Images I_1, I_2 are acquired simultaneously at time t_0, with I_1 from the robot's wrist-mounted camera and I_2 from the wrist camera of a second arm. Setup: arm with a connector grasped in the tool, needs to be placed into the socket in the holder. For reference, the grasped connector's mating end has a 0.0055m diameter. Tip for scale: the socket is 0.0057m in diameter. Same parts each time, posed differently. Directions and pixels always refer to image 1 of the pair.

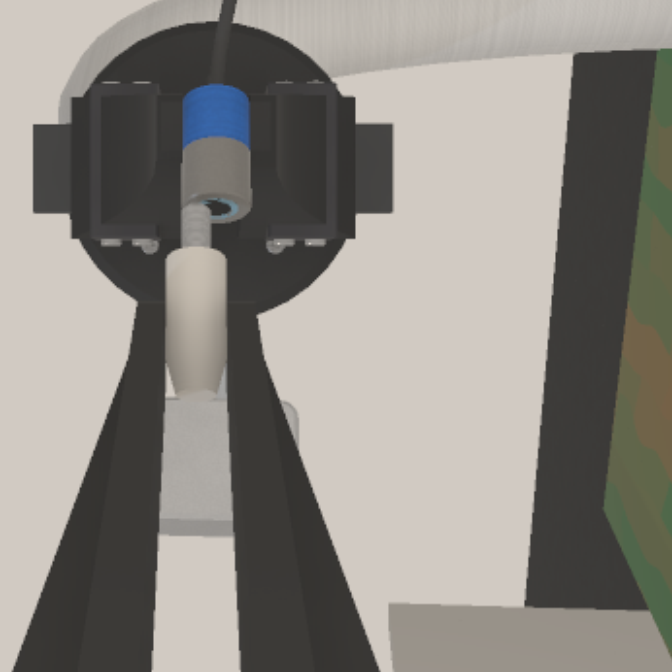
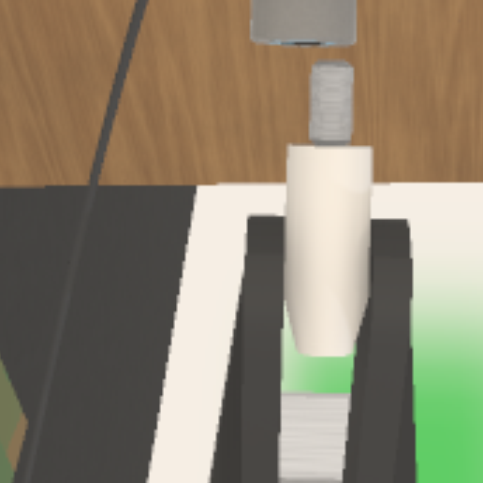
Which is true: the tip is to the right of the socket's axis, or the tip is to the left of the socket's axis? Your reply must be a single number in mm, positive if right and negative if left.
-3.9

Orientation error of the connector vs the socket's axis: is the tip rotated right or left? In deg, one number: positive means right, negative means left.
0

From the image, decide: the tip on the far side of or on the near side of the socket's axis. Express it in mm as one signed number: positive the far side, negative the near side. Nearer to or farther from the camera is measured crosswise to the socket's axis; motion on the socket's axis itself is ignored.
-4.1

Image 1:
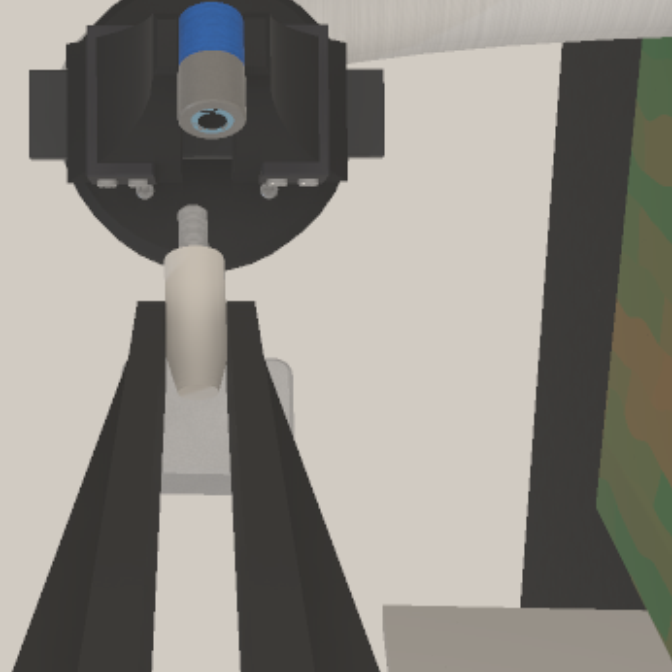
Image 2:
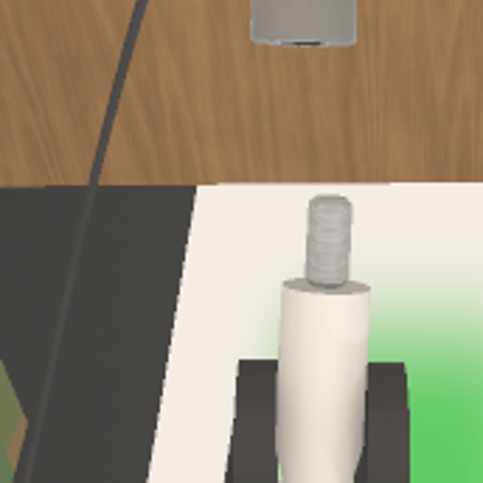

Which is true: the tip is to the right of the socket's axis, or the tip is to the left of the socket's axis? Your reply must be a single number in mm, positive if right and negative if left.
-4.0

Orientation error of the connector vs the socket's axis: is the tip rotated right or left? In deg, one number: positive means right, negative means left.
-1

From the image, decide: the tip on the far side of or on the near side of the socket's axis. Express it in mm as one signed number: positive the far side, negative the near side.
1.4
